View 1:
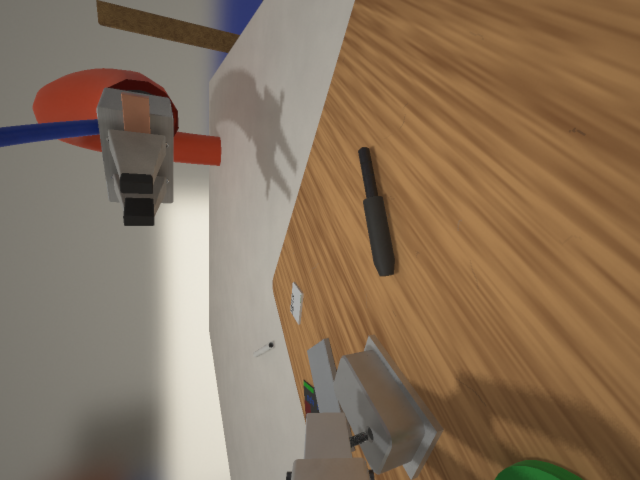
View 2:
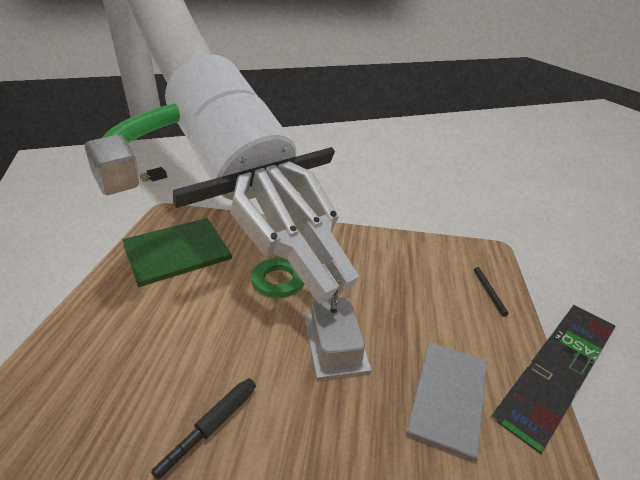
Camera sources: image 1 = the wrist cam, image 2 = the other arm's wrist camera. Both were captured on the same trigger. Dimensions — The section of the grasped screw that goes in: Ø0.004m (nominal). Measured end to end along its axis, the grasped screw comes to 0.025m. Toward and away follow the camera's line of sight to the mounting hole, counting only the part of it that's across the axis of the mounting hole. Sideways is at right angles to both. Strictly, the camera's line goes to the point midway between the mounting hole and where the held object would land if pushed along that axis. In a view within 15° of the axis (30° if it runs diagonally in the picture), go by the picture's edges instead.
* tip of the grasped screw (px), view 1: (366, 436)
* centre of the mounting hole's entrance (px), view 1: (369, 434)
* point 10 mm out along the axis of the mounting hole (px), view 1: (350, 440)
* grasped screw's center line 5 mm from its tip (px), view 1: (356, 439)
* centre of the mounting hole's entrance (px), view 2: (333, 309)
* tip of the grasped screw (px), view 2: (333, 307)
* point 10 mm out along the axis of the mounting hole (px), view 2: (334, 298)
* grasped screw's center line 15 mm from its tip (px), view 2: (334, 290)
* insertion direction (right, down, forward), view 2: [-0.03, 0.81, 0.58]
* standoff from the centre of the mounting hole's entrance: 1.9 mm
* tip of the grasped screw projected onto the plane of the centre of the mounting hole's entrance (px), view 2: (333, 309)
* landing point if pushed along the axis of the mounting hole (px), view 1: (369, 434)
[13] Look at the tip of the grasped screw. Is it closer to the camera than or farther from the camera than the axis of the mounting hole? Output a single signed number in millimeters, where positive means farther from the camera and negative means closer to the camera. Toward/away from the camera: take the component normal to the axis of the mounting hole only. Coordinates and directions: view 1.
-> -0.3
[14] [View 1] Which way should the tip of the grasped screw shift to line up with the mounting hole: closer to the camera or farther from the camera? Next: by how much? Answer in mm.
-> 0.3 mm farther
